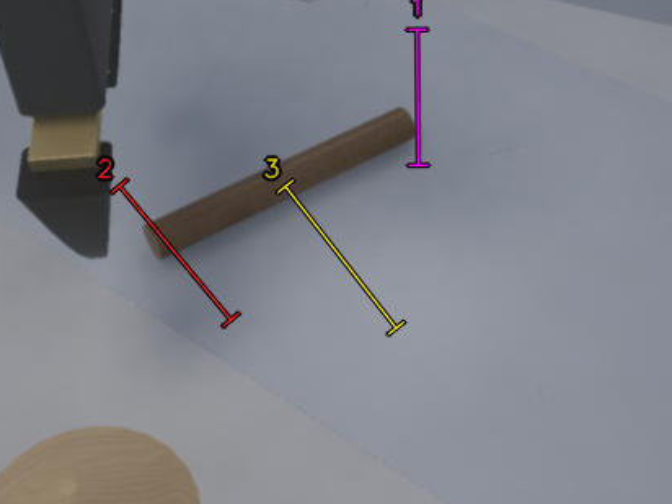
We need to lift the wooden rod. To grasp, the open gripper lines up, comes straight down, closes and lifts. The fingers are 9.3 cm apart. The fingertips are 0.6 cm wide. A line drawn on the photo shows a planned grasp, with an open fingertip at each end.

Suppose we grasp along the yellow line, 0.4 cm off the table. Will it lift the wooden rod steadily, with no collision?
No.
